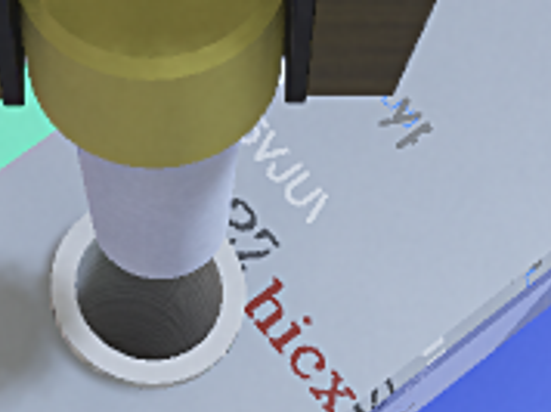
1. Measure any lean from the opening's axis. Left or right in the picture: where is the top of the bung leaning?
Left
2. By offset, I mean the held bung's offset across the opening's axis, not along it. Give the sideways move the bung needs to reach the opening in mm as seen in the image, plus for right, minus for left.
+0.9 mm
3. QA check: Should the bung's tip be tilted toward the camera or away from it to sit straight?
The tip should be tilted 4° away from the camera.
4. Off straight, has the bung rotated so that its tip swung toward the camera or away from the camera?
Toward the camera
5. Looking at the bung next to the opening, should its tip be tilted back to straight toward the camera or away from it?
Its tip should be tilted back away from the camera.
